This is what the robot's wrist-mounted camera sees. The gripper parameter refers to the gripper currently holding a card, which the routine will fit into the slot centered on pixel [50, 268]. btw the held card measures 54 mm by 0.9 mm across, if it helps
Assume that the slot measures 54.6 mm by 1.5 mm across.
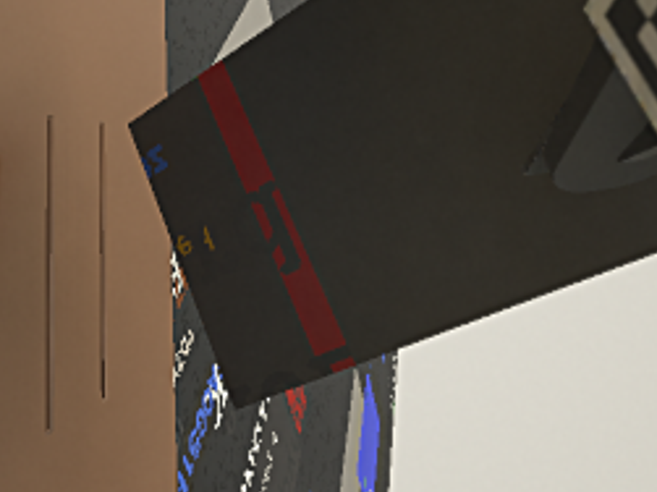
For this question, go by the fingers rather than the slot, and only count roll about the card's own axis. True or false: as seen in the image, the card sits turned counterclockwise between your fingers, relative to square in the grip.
True

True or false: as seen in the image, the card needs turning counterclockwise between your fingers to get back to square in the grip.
False

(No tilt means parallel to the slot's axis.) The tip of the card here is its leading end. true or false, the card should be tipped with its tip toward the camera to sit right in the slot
true

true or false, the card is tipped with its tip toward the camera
false

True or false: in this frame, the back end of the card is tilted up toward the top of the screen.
True

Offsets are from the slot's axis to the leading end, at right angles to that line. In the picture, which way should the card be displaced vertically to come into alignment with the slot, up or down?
Down

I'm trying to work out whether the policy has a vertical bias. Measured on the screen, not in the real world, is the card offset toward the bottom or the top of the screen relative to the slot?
Top

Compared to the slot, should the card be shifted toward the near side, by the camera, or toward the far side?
Toward the near side, 7.6 mm.

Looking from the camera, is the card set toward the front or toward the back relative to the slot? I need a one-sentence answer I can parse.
It is set toward the back.
